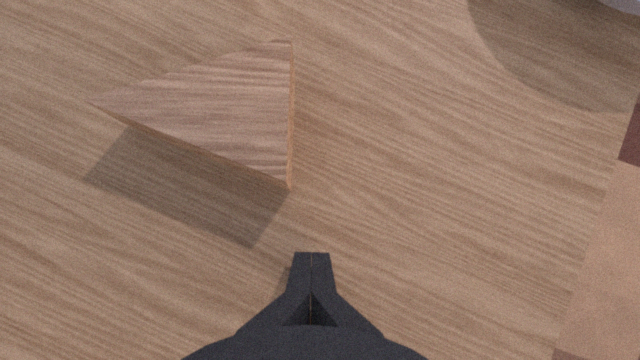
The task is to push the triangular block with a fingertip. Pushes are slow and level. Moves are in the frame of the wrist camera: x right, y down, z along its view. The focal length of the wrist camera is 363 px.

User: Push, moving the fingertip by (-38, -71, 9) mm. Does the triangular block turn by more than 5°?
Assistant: Yes.
